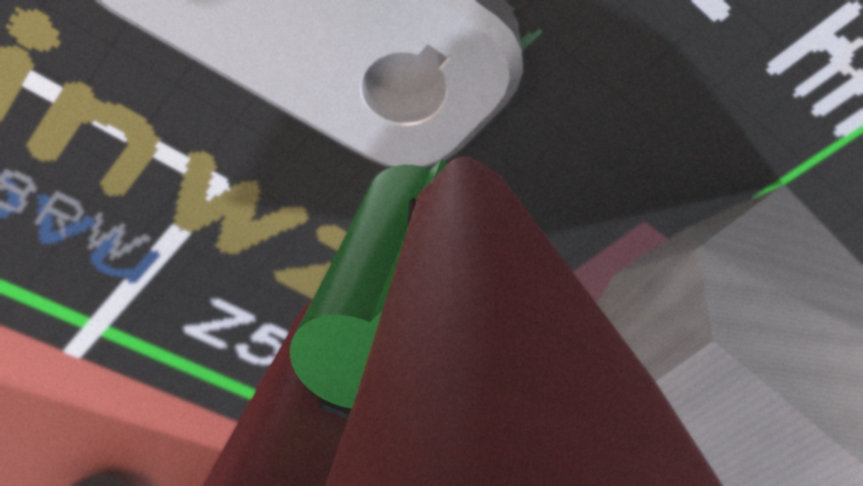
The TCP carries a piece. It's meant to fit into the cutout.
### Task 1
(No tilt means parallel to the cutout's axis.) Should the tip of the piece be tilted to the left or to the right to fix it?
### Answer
The tip should be tilted to the left.

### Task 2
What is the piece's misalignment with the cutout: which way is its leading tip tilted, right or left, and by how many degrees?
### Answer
Right, 11 degrees

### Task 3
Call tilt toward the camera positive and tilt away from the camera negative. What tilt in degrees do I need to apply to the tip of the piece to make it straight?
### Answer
+12°

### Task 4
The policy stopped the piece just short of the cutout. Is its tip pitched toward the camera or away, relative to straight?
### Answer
Its tip is pitched away from the camera.

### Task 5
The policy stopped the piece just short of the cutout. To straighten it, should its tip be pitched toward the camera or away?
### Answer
Its tip should be pitched toward the camera.

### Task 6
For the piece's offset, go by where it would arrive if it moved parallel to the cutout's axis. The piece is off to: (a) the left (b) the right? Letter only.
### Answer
b

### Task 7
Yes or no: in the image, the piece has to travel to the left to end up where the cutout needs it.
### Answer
Yes

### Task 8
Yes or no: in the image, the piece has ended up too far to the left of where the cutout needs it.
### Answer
No
